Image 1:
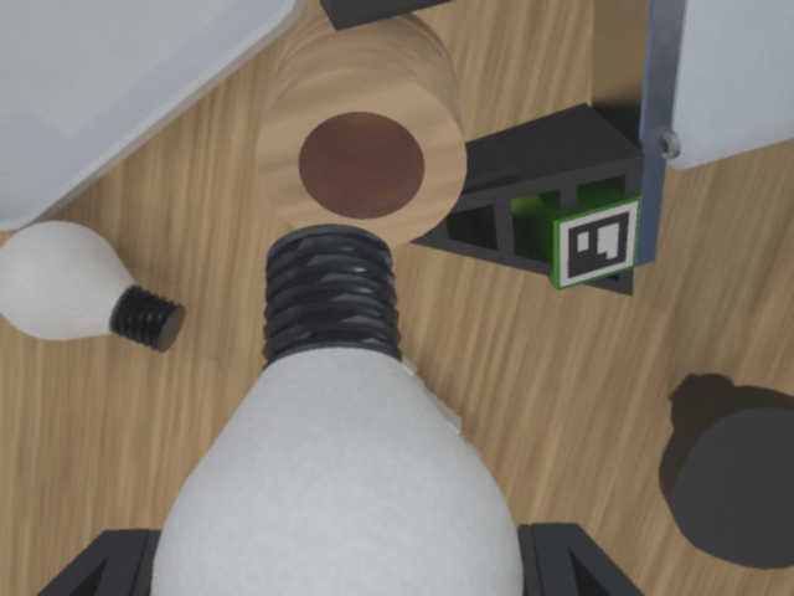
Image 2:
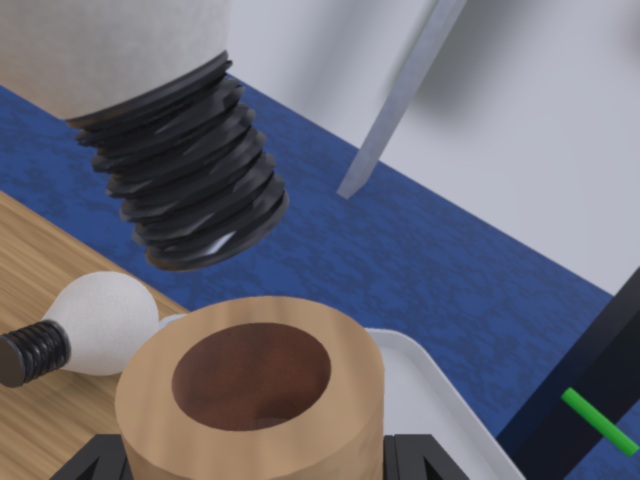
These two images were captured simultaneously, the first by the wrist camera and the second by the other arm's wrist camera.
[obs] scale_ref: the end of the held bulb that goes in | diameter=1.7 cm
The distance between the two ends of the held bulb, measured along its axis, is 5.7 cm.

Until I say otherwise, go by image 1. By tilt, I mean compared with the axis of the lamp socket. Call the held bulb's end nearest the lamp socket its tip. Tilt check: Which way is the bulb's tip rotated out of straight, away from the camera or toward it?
The tip is rotated 16° toward the camera.

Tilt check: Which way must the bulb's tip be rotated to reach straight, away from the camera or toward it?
The tip must be rotated 16° away from the camera.

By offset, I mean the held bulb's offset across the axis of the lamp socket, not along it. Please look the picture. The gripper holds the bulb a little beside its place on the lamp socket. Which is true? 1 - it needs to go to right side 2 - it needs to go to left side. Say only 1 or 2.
1

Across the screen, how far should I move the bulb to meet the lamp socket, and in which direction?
3.4 mm to the right

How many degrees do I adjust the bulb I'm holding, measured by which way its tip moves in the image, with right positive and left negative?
6°

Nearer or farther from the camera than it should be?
farther
